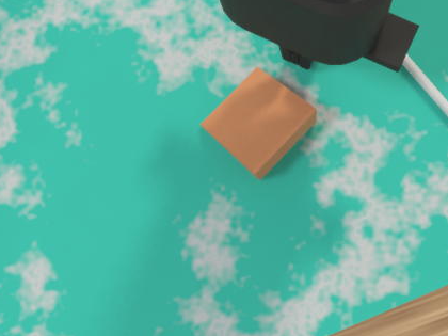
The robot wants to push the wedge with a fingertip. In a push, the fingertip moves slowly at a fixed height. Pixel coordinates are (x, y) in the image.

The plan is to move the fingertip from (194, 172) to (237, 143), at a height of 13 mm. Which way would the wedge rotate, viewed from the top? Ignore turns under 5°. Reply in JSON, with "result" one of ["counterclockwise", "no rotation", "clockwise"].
{"result": "no rotation"}

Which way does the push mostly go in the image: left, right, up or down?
right
